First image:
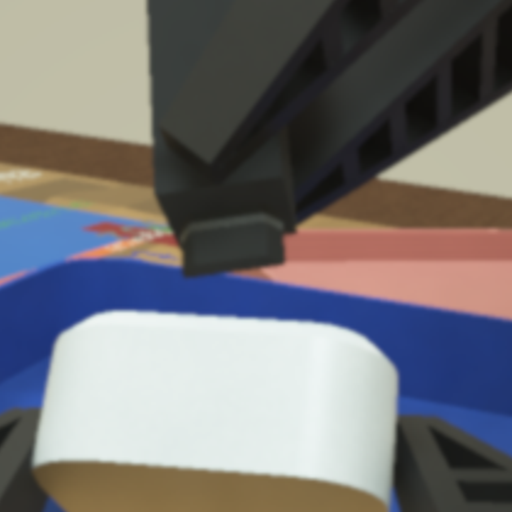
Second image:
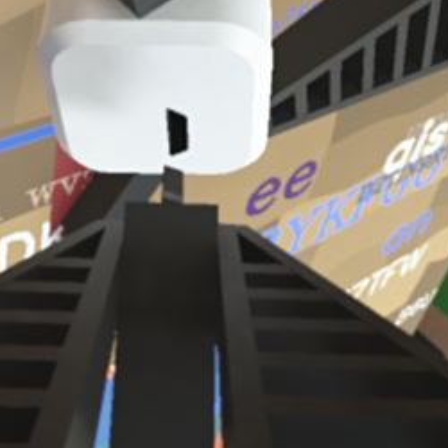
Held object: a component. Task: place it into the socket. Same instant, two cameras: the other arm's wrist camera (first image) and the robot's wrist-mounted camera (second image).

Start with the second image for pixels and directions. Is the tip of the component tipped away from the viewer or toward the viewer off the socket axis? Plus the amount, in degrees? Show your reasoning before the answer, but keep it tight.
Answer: Tip at [173, 182]
30 mm back along its center line: [165, 383]
If it were straight, that would be at [161, 370]
The difference has a component of 16.5 px away from the viewer
At about 3.03 px/mm, that's 16.5 / 3.03 = 5.4 mm
Its tail end leans asin(5.4 / 30) = 10° that way, so its tip points toward the viewer
Answer: toward, 10°
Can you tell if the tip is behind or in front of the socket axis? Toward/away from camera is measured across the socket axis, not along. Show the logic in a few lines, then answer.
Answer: The second image: tip at [173, 182], socket at [177, 133]
The first image: tip at [232, 266], socket at [194, 362]
Let g be the gap along the axis, d the offset away from the second image's camera, and s the offset to the right in the second image
s ≈ -0.2 mm
In the second image it looks 7.3 mm out along the axis: 0.77 g + 0.64 d = 7.3
In the first image it looks 2.6 mm across the axis (right is positive): -0.96 d - 0.29 s = 2.6
Solving: g = 11.7 mm, d = -2.6 mm
Answer: in front
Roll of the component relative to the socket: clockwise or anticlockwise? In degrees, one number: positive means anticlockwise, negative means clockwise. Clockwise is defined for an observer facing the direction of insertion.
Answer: -3
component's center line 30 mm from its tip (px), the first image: [216, 47]
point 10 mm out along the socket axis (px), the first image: [206, 279]
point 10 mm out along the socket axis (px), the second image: [174, 183]
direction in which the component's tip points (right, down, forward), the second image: [0.02, -0.90, 0.43]
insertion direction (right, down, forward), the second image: [0.03, -0.81, 0.58]
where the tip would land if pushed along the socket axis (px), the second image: [177, 122]
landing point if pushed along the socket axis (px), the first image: [218, 363]
